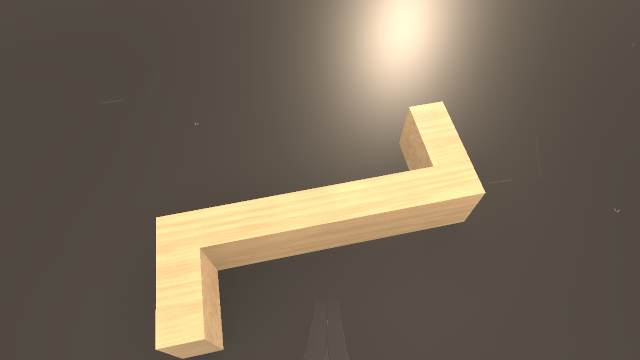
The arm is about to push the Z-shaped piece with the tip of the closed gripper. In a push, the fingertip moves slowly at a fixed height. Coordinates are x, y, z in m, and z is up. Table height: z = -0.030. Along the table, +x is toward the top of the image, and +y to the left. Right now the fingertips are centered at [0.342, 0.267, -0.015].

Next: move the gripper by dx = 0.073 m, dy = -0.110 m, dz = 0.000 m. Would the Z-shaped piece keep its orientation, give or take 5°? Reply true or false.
true
